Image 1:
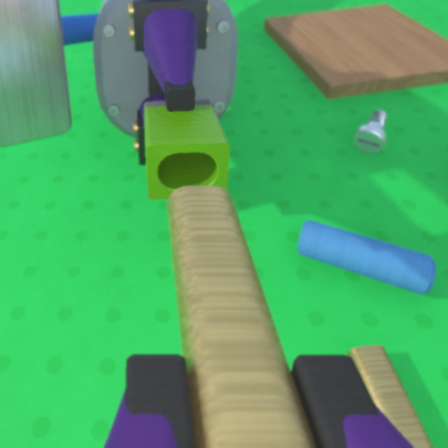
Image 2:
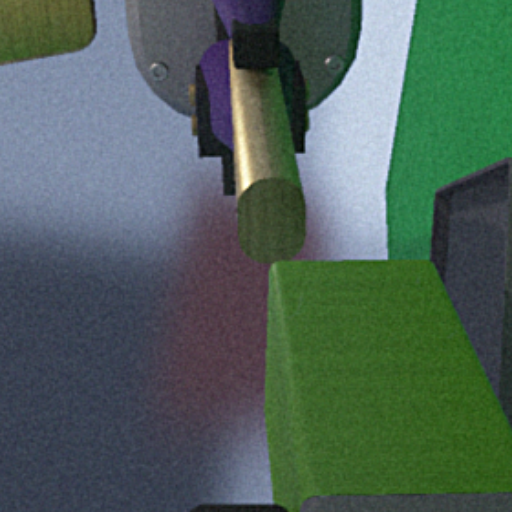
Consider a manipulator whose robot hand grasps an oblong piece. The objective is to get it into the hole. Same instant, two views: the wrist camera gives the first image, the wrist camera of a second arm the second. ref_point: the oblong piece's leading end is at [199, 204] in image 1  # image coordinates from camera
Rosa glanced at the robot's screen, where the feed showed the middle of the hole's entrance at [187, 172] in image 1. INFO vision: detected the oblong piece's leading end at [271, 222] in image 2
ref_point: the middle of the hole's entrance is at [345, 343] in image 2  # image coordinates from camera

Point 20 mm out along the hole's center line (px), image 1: [199, 224]
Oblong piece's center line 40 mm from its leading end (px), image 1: [247, 421]
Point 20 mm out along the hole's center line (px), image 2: [316, 226]
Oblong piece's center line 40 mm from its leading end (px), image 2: [255, 91]
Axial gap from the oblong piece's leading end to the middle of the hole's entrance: 20.9 mm
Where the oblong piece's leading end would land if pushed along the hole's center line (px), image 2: [289, 343]
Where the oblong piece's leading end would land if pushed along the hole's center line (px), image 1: [187, 152]
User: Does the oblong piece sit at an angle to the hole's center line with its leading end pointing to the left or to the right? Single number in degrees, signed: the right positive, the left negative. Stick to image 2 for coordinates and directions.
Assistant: -1
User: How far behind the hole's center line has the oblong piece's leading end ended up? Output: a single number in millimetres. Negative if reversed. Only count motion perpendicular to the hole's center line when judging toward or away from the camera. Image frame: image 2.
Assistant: -1.2
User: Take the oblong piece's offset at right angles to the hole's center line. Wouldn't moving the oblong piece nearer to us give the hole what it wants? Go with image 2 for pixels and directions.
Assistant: No
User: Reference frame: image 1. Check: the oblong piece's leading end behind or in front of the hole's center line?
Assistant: In front
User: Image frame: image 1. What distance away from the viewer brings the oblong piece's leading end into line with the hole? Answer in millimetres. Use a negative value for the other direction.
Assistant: +5.4
